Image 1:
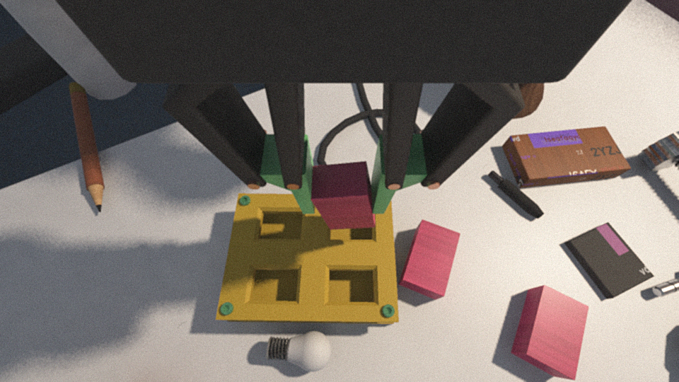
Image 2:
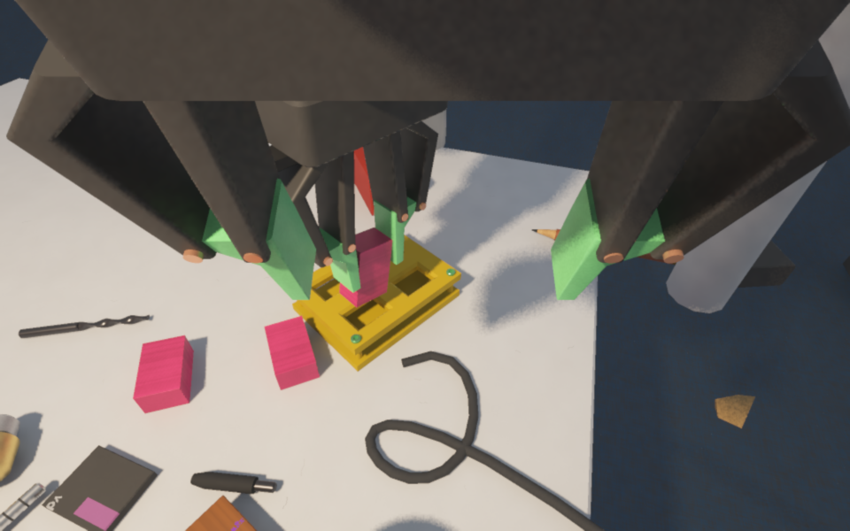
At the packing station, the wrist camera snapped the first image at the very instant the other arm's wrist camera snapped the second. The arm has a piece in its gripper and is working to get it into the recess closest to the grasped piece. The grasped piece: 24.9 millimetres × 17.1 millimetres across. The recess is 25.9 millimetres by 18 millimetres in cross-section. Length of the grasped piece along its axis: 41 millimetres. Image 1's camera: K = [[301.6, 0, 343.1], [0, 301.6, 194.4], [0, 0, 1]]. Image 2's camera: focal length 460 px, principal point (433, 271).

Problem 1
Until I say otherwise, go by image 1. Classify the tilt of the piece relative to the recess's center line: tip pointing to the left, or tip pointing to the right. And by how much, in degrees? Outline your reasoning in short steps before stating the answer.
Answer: Tip at (352, 214)
30 mm back along its center line: (343, 190)
If it were straight, that would be at (354, 190)
The difference has a component of 11.0 px to the left
At about 2.11 px/mm, that's 11.0 / 2.11 = 5.2 mm
Its upper end leans asin(5.2 / 30) = 10° that way, so its tip points to the right
Final answer: 10° right

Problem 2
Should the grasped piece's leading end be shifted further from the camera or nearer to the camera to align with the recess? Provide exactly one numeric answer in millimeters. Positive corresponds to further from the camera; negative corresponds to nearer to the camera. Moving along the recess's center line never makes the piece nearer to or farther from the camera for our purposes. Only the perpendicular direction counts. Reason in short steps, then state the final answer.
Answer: Image 1: tip at (352, 214), recess at (351, 224)
Image 2: tip at (363, 292), recess at (365, 310)
Let g be the gap along the axis, d the offset away from image 1's camera, and s the offset to the right in image 1
s ≈ 0.2 mm
In image 1 it looks 5.8 mm out along the axis: 0.34 g + 0.94 d = 5.8
In image 2 it looks 11.2 mm out along the axis: 0.67 g - 0.64 d - 0.38 s = 11.2
Solving: g = 16.9 mm, d = 0.1 mm
Final answer: -0.1
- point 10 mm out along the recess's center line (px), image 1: (351, 218)
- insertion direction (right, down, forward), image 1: [0.00, 0.43, 0.90]
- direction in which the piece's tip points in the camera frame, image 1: [0.17, 0.42, 0.89]
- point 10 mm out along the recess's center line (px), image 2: (364, 300)
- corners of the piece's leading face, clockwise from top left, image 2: (339, 293), (369, 279), (386, 292), (356, 307)
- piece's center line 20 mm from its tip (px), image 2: (365, 268)
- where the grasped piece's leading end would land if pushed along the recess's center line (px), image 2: (365, 310)
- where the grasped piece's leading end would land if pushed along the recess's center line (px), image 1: (351, 224)
